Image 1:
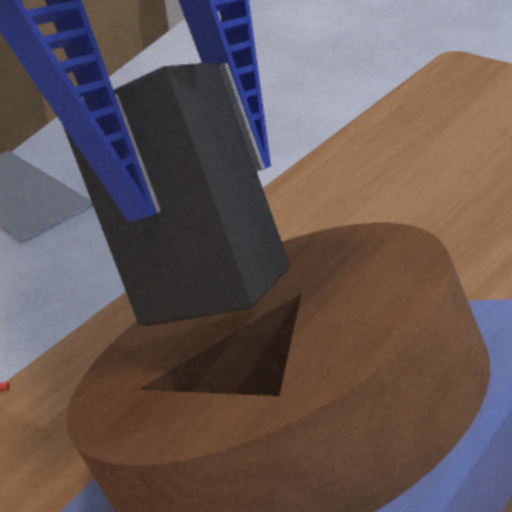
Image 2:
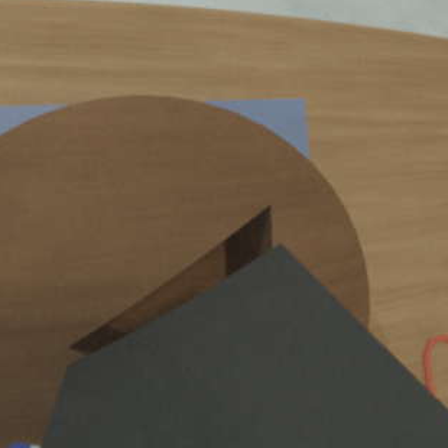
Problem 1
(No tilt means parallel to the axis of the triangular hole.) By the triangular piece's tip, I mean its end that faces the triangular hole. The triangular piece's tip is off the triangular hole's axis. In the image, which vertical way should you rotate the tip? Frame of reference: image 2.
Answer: Down
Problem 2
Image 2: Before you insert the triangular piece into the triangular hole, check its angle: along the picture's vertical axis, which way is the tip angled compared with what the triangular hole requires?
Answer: Up
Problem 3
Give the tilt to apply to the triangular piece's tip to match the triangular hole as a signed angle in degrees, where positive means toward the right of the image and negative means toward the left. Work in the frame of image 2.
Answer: -13°
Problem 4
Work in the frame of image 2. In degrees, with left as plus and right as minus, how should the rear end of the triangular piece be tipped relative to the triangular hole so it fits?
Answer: -13°
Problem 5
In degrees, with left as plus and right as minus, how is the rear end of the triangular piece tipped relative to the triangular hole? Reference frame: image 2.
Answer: +13°
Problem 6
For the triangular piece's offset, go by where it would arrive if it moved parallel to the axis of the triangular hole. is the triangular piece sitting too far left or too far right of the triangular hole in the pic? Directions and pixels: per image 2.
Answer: too far left
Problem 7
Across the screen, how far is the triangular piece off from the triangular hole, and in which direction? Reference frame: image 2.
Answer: 5.1 mm to the left
